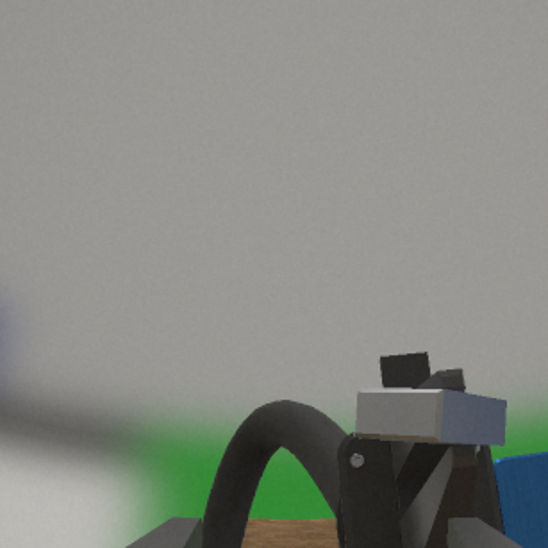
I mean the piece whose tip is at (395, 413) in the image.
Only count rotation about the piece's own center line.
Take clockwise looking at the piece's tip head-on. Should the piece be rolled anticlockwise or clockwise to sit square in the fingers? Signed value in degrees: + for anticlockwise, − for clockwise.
+16.9
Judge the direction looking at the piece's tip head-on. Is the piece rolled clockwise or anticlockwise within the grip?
Clockwise
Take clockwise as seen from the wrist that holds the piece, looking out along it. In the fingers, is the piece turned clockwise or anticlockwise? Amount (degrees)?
Anticlockwise, 16.9 degrees
